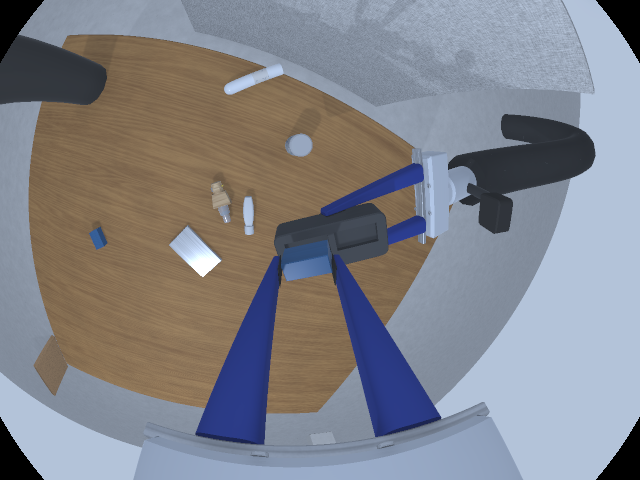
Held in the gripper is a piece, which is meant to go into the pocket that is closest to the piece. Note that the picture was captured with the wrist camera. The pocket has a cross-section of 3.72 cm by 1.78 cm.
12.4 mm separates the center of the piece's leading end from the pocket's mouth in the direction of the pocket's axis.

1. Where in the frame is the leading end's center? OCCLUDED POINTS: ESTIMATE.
[308, 252]
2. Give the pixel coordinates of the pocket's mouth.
[308, 248]
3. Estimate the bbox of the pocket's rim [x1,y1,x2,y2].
[284, 234, 331, 262]
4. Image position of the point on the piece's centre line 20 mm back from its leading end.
[306, 266]
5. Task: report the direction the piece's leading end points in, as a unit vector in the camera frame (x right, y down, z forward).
[0.02, -0.45, 0.89]
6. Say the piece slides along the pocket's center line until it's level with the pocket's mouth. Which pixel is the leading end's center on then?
[307, 245]
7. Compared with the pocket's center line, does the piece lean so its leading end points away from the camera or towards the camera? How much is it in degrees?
towards, 1°
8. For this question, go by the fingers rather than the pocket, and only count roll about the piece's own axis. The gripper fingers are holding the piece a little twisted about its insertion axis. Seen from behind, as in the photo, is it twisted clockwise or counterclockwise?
Counterclockwise
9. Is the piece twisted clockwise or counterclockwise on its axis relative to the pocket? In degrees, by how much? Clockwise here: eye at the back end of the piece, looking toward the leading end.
counterclockwise, 2°
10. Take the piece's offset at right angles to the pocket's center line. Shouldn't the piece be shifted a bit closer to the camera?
No
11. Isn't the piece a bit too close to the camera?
Yes
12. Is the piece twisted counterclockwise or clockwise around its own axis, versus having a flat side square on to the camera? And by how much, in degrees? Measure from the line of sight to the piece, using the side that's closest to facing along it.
counterclockwise, 22°
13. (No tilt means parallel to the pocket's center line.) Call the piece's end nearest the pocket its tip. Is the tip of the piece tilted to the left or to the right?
The tip is tilted to the right.
